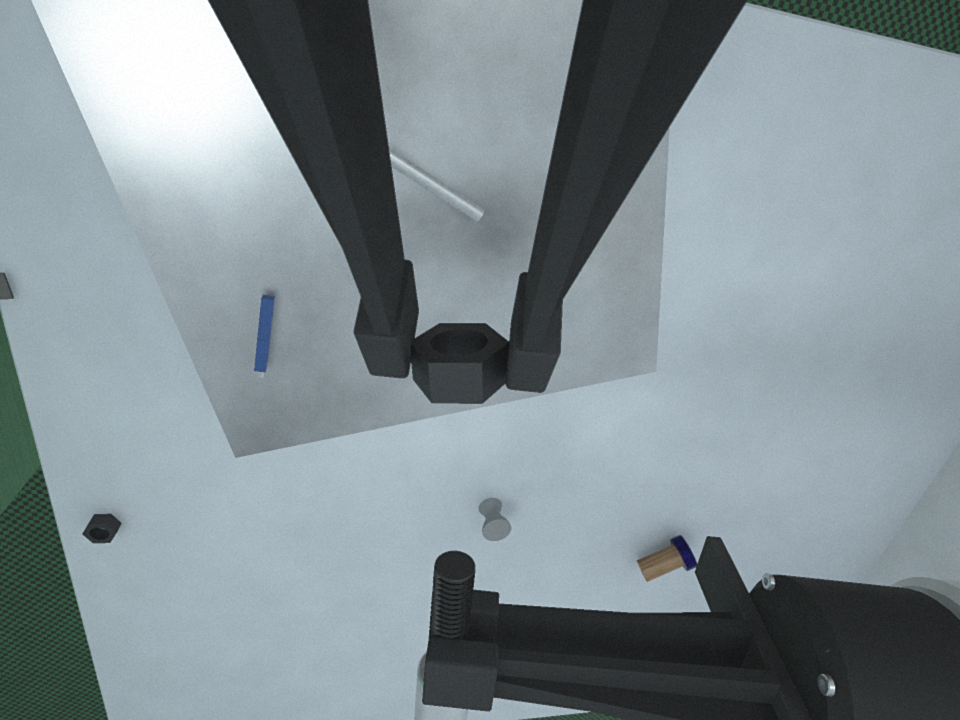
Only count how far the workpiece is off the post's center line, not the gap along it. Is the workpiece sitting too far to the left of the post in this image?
Yes

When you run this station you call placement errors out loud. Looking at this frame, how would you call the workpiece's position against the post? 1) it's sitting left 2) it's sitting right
1

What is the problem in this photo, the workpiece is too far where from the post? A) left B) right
A

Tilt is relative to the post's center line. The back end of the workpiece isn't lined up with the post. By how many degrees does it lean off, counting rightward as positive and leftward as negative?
-7°

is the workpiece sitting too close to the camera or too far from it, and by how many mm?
too close to the camera, 3.0 mm

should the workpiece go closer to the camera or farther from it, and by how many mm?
farther from the camera, 3.0 mm

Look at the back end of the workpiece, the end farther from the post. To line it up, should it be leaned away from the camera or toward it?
Away

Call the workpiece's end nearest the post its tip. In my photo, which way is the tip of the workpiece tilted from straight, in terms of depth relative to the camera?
Away from the camera

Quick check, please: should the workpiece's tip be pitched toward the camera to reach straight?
Yes
